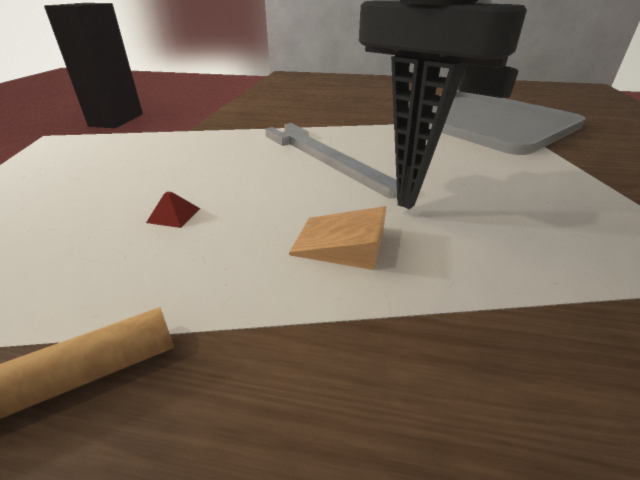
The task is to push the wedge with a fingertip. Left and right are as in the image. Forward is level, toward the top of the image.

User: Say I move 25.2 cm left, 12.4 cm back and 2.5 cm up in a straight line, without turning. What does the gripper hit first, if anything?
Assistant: The wedge
